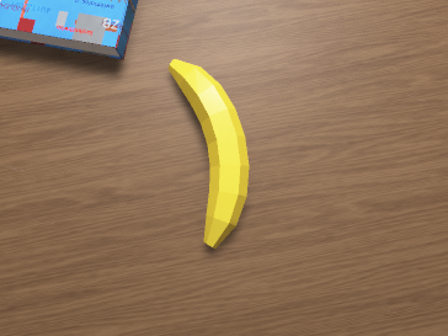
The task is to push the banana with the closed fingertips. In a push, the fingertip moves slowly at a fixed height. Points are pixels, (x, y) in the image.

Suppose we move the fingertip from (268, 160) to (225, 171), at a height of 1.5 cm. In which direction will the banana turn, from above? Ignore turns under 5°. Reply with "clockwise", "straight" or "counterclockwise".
clockwise
